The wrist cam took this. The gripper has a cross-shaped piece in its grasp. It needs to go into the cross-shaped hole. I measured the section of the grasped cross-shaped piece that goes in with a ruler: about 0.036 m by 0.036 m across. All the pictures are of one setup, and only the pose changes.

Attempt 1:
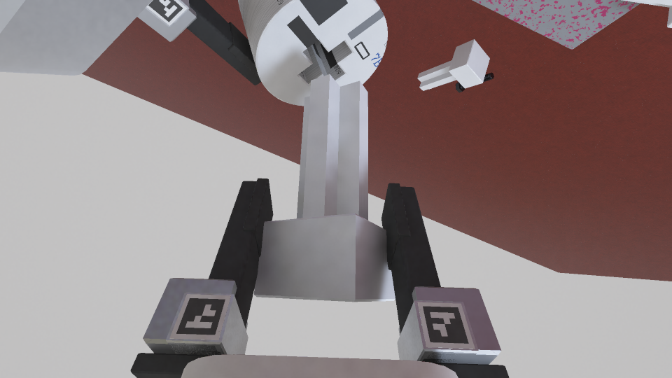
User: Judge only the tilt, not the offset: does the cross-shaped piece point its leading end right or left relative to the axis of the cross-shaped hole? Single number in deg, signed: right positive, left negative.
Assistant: 20.6

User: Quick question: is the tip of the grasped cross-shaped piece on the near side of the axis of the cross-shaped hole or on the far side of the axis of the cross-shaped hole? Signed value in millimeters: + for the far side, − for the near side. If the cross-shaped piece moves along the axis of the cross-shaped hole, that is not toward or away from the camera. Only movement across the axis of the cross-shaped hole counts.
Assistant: -8.6

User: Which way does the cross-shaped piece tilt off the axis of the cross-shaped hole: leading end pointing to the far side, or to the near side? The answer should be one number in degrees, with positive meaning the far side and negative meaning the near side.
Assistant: -3.2

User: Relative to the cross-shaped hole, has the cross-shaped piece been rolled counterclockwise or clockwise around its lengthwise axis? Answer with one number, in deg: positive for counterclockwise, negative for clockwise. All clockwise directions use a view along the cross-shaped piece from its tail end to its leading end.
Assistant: -0.8
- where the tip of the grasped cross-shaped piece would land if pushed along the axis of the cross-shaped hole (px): (319, 55)

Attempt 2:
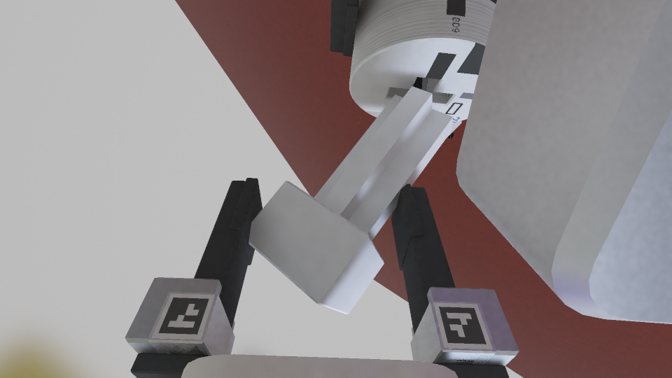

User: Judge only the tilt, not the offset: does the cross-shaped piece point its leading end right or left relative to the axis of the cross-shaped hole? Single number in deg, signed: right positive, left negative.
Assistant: 29.5

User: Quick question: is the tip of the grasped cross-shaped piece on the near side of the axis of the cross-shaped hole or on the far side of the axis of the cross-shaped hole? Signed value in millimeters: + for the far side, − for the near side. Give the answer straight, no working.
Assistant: -3.6

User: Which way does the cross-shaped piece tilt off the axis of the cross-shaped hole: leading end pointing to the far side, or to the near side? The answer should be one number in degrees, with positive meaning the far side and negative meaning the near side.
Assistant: 8.3

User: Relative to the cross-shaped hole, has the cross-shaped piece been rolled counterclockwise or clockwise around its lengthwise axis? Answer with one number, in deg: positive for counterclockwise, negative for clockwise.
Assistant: 21.5
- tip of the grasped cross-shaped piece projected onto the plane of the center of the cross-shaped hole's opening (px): (424, 93)

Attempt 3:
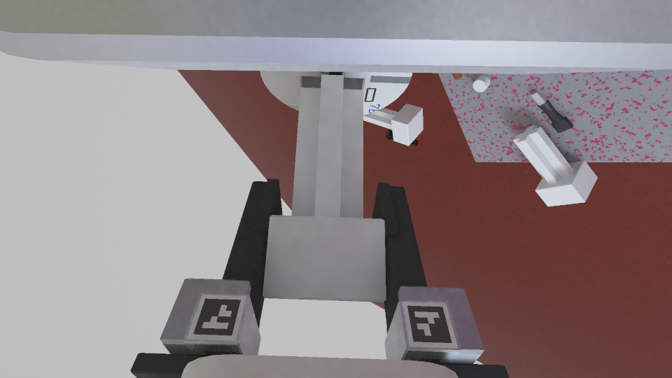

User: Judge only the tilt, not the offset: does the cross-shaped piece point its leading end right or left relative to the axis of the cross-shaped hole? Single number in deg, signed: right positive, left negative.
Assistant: 0.0

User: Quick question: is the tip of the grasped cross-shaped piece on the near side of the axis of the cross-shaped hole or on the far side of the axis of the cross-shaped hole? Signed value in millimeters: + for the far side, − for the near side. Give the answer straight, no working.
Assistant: 0.0

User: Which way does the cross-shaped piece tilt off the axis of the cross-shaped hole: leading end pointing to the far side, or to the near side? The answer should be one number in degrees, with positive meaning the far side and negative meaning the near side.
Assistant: 0.0

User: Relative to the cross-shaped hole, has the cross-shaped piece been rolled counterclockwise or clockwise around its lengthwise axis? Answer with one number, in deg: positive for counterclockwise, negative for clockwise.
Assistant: 0.0
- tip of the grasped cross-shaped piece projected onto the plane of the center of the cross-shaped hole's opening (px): (332, 84)

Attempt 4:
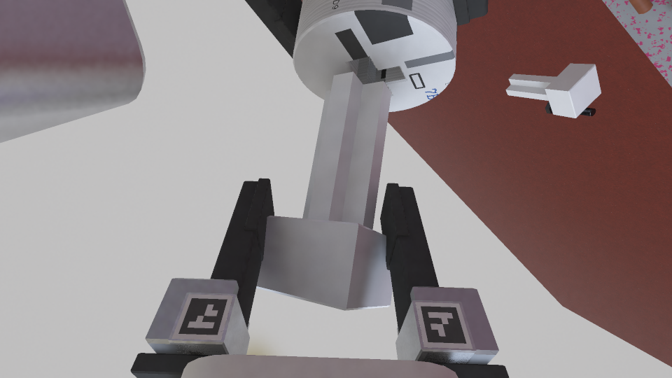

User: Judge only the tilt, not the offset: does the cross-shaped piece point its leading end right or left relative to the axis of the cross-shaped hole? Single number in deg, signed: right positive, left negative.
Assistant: 1.9

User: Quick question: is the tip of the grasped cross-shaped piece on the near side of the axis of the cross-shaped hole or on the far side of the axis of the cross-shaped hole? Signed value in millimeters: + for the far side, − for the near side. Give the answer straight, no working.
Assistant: 2.7

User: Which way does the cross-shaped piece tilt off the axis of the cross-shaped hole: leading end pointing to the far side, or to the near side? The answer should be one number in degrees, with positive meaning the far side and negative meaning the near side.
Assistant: -0.8

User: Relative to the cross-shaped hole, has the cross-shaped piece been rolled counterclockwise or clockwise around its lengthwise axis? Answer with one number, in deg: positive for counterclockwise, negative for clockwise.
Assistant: 0.9
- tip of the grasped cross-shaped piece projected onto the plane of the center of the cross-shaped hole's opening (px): (359, 81)

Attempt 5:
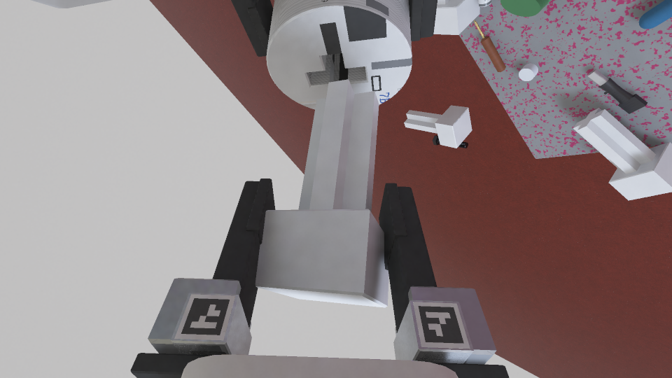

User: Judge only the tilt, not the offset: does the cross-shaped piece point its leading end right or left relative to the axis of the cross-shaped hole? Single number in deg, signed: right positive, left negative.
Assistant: 4.1

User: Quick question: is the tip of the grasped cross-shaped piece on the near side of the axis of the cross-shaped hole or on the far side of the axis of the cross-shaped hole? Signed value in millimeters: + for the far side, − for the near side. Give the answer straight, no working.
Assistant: 1.0

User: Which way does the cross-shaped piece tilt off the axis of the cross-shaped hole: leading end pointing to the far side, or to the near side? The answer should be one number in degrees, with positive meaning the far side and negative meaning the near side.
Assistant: 2.1

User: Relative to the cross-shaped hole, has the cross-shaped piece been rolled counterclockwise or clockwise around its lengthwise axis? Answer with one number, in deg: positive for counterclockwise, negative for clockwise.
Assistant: 8.7
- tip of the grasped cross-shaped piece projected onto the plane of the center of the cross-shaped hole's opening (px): (348, 79)

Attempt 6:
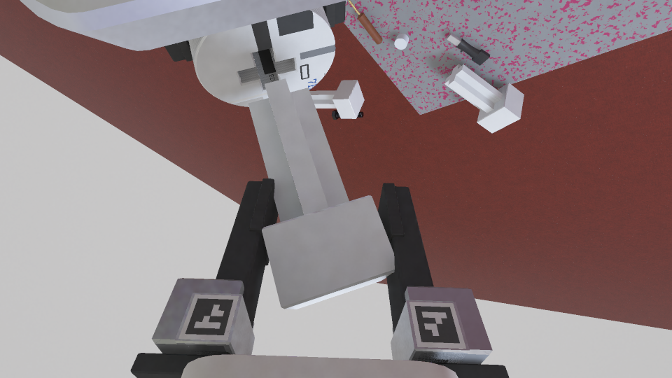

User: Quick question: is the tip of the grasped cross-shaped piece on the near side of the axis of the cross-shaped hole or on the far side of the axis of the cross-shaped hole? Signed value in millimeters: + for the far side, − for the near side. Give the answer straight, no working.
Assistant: -6.3

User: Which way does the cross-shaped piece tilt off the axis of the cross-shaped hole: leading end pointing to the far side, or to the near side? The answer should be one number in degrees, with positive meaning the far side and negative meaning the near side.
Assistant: 3.6

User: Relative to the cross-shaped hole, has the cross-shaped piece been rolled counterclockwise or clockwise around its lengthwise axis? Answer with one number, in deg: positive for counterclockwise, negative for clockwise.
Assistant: 0.0
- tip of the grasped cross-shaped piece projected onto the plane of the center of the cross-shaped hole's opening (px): (268, 64)
